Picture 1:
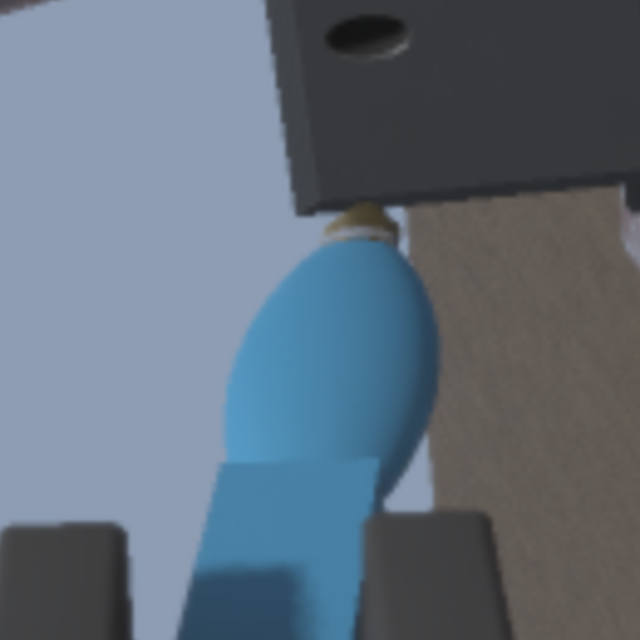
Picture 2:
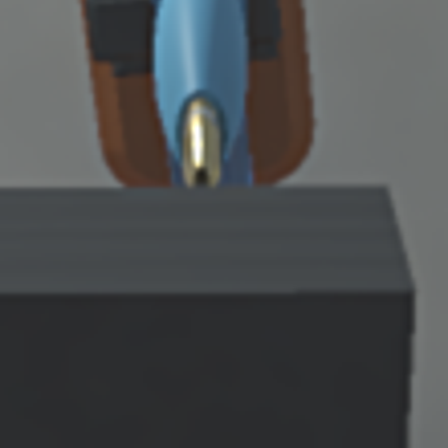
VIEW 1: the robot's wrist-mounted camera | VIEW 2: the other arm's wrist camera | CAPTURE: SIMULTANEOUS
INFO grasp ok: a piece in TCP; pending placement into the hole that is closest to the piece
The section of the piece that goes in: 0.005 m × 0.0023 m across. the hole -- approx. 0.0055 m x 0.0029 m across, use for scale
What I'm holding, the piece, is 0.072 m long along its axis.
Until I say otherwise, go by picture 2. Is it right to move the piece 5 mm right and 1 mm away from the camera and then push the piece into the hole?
Not yet. That move goes the wrong way. Swing the piece's tail end 5 deg away from the camera, pivoting on its tip. Shift the piece 5 mm left and 1 mm away from the camera. Then push it straight in.
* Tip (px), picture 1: (366, 209)
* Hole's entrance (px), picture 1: (368, 37)
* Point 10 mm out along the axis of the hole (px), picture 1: (366, 98)
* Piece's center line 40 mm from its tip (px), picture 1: (293, 585)
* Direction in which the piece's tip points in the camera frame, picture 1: [0.13, -0.50, 0.86]
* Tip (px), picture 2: (201, 181)
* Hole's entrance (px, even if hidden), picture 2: (113, 295)
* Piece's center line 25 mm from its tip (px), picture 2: (200, 33)
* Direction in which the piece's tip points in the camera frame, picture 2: [0.01, 0.53, -0.85]
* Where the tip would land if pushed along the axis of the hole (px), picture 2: (205, 285)
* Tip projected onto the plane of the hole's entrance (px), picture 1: (368, 103)
